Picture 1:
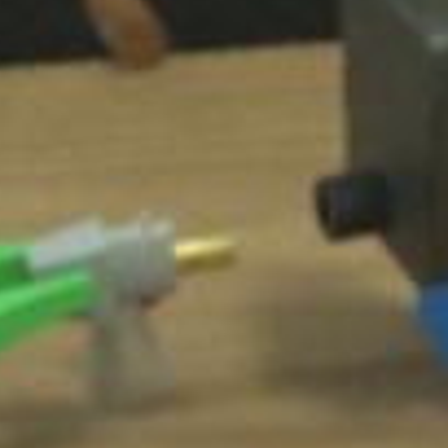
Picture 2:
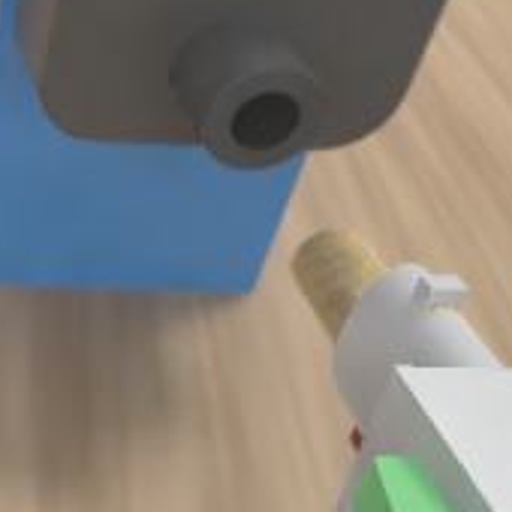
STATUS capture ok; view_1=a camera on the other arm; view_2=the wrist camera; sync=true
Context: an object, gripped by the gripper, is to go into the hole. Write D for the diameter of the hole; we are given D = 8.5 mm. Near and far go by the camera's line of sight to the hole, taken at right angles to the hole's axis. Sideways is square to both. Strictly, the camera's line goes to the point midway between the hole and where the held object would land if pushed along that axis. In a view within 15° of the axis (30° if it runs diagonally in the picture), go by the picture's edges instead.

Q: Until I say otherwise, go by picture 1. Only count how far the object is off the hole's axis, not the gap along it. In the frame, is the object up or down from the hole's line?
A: It's down from the line in the frame.
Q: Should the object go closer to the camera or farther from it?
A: Closer
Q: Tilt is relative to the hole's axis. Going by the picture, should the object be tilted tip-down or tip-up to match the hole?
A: tip-up
